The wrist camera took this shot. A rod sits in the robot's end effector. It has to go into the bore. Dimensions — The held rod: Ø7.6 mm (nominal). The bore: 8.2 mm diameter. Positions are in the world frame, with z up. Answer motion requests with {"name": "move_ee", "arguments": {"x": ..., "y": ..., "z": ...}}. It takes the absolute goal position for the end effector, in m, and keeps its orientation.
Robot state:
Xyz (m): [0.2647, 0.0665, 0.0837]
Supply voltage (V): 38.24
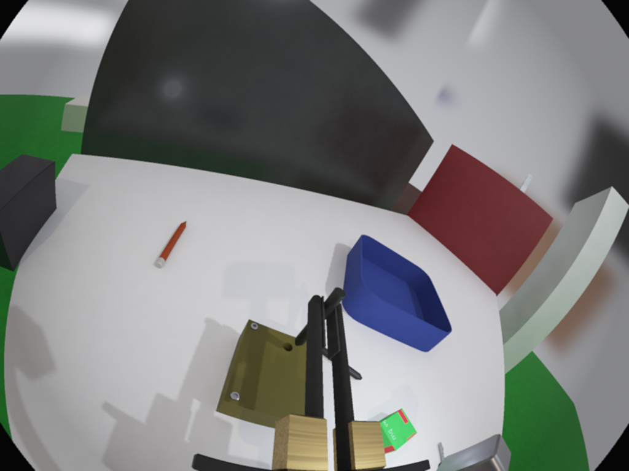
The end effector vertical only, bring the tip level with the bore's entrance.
{"name": "move_ee", "arguments": {"x": 0.2647, "y": 0.0665, "z": 0.0732}}
